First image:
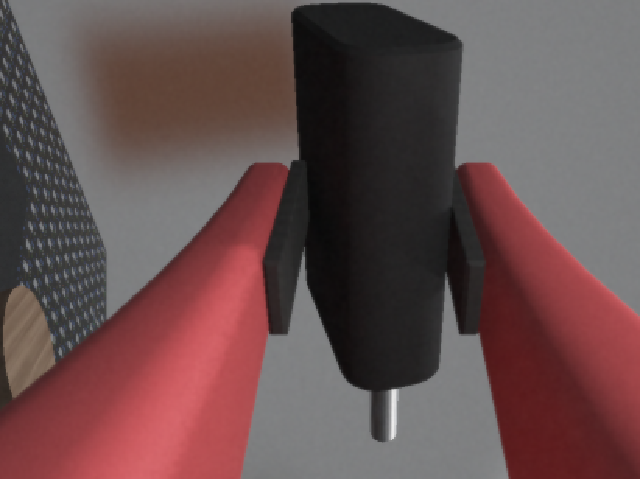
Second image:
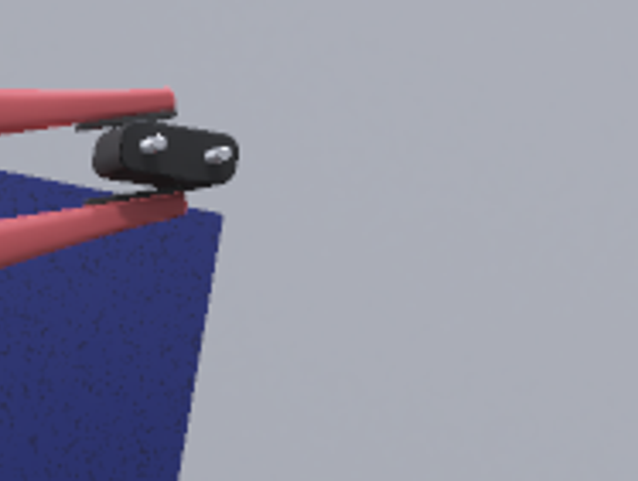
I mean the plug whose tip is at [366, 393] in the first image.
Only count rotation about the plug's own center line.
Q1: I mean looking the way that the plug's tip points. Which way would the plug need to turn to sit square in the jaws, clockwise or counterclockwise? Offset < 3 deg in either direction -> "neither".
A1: clockwise

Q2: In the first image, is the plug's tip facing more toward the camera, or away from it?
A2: away
